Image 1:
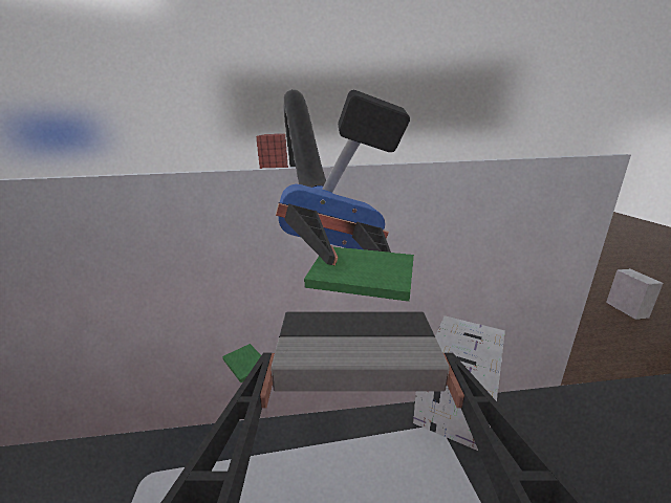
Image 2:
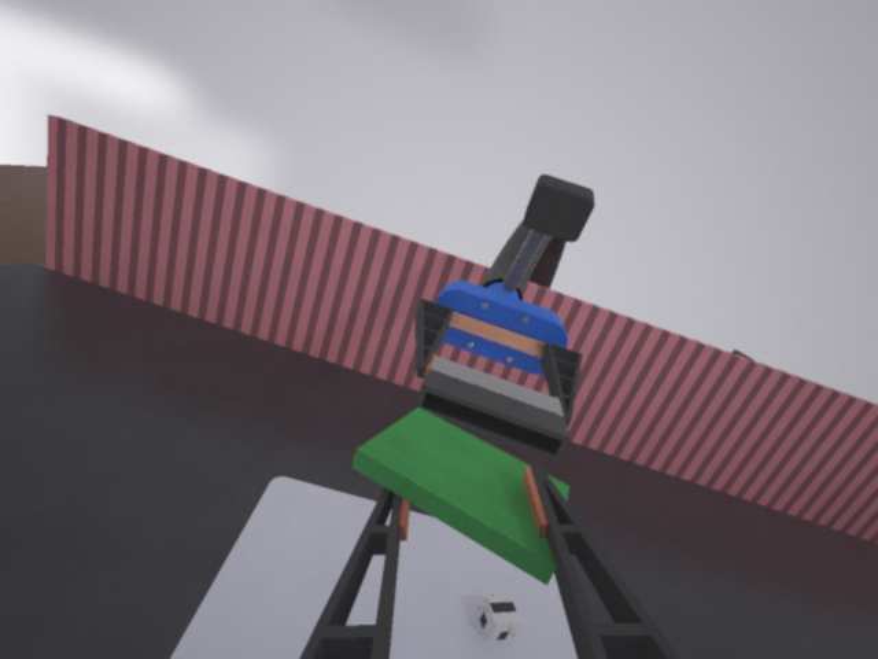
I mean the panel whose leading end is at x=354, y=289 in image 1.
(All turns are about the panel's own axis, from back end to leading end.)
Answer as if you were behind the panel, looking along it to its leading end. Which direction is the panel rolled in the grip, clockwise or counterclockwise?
clockwise
